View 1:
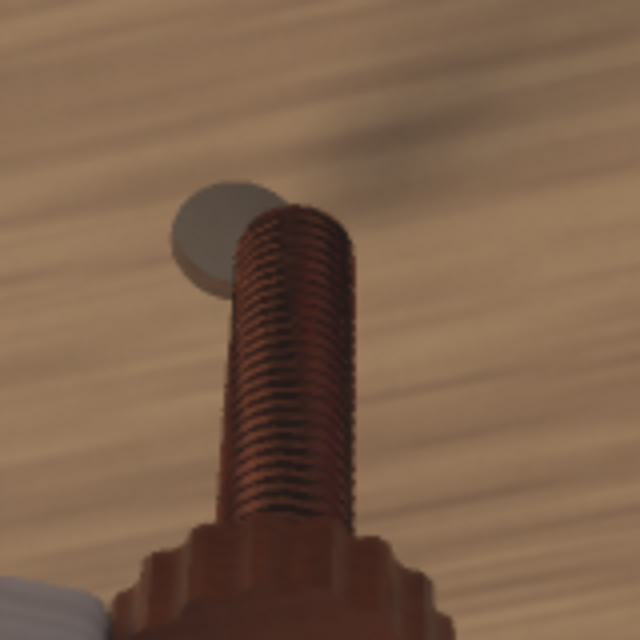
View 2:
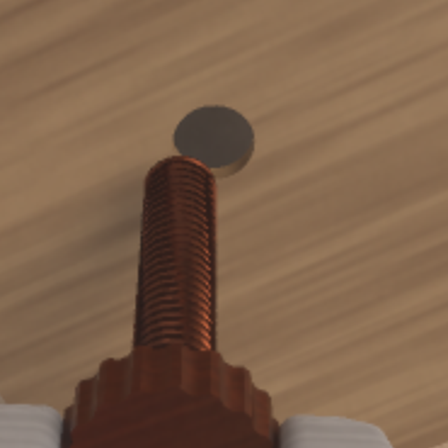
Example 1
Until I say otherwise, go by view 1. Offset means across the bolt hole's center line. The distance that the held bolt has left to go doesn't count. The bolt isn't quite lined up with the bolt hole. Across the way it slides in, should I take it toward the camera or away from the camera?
away
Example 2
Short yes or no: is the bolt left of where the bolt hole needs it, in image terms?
No
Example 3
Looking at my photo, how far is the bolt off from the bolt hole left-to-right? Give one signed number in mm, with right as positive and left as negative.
+2.9 mm
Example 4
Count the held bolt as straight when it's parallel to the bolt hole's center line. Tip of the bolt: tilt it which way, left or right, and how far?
3° to the right
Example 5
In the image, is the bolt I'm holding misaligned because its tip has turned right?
No
